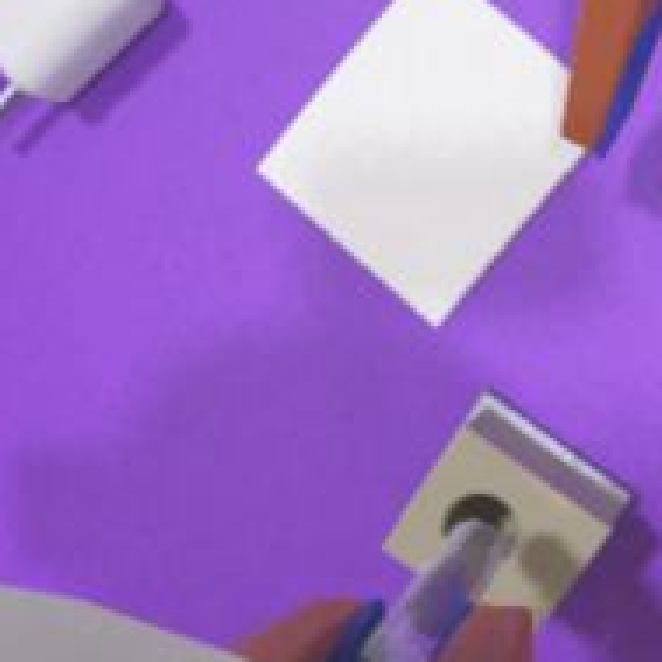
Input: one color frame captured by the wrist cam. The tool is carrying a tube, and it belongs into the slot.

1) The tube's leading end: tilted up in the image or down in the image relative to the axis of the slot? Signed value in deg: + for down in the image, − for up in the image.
0.0

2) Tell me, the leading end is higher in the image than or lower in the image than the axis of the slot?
Higher

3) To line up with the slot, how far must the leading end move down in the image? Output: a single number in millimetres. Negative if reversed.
3.5

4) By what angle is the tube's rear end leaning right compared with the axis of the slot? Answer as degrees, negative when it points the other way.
0.0
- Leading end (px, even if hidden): [476, 548]
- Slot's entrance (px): [480, 532]
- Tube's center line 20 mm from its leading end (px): [450, 587]
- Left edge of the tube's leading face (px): [450, 547]
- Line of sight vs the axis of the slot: 16.0 deg
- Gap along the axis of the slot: 24.2 mm
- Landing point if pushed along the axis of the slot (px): [500, 510]
